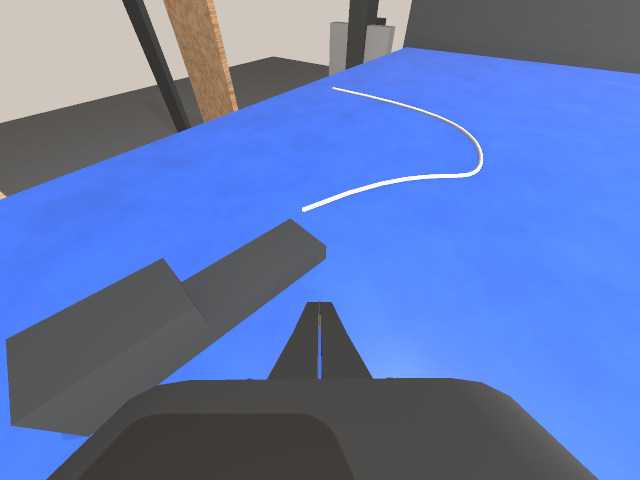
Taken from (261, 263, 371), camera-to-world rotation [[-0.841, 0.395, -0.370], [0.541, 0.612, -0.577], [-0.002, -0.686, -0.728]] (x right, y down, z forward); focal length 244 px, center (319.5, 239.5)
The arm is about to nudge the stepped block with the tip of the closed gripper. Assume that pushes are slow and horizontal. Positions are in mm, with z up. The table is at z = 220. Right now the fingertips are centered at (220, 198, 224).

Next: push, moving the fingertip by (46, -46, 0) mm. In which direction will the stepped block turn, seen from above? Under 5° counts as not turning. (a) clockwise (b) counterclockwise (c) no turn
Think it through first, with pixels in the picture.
The push goes from (319, 307) to (228, 289).
In the picture, it goes mostly left.
The center of mass is at (182, 310). Projected to the push's height, it's at (189, 319).
The push's line passes above the center of mass.
Pushing left, above the center of mass, turns it counterclockwise.
Answer: b

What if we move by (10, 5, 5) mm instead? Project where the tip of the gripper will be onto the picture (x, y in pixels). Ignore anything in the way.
(310, 318)

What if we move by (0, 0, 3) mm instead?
(319, 305)

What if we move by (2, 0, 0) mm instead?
(317, 309)
